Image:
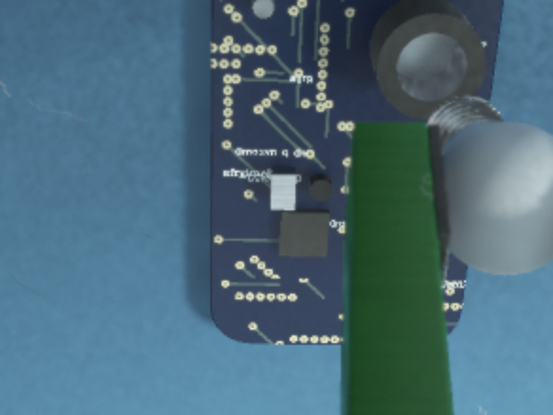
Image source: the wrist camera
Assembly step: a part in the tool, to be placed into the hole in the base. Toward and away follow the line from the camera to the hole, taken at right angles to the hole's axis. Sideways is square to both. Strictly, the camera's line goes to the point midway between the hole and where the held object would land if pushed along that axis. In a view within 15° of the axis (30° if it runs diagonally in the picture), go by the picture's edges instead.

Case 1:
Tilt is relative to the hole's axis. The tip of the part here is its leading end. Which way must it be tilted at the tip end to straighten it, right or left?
right
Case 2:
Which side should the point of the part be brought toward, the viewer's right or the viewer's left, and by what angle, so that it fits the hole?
The viewer's right, 3°
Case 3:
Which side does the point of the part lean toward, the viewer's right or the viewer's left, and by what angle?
The viewer's left, 3°
